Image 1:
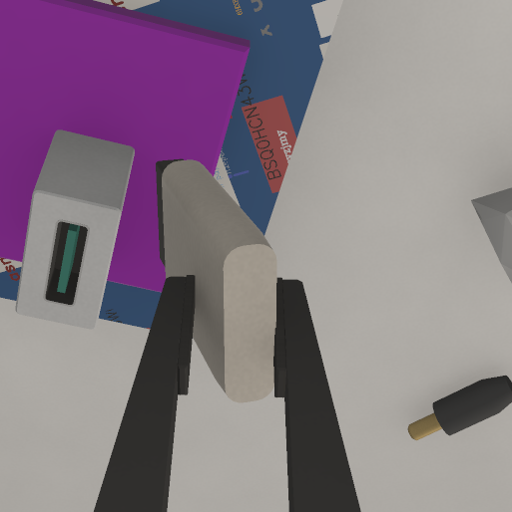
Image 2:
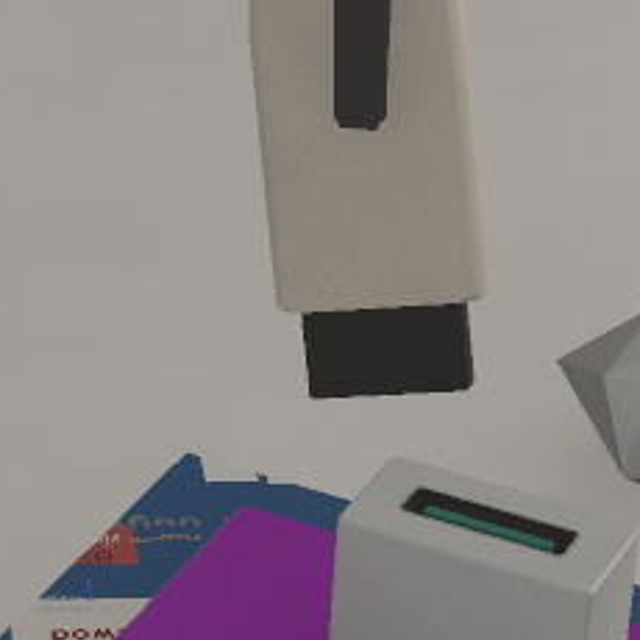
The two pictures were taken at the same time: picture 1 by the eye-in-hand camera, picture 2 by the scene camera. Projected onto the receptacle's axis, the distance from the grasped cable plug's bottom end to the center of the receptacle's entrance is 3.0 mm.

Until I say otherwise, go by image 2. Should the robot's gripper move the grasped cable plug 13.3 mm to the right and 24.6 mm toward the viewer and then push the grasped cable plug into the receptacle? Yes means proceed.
No. Swing the grasped cable plug's rear end 10° to the right and 19° toward the viewer, pivoting on its leading end. Roll it 13° clockwise, as seen from its rear end. Then make that move, and guide it straight in.
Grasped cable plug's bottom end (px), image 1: (171, 210)
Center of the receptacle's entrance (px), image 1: (65, 264)
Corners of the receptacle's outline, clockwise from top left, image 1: (58, 220), (88, 227), (72, 305), (44, 299)
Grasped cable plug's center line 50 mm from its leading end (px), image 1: (244, 317)
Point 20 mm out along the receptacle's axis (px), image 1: (48, 324)
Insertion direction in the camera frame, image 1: [0.03, -0.61, 0.79]
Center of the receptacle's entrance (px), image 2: (488, 521)
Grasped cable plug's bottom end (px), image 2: (392, 391)
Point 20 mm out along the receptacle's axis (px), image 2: (503, 379)
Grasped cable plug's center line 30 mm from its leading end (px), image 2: (369, 161)
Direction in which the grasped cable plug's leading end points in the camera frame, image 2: [0.12, 0.98, 0.14]
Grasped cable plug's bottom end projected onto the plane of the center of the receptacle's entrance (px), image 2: (390, 411)
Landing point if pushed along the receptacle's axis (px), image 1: (172, 201)
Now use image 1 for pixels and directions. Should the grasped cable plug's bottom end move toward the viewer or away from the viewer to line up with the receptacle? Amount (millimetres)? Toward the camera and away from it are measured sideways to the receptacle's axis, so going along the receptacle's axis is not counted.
Away, 20.9 mm
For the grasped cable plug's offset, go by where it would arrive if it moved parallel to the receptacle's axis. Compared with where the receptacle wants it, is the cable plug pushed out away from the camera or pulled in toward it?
Pulled in
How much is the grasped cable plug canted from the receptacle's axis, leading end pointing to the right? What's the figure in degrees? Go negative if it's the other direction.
-14
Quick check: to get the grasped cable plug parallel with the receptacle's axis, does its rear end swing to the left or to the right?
Left
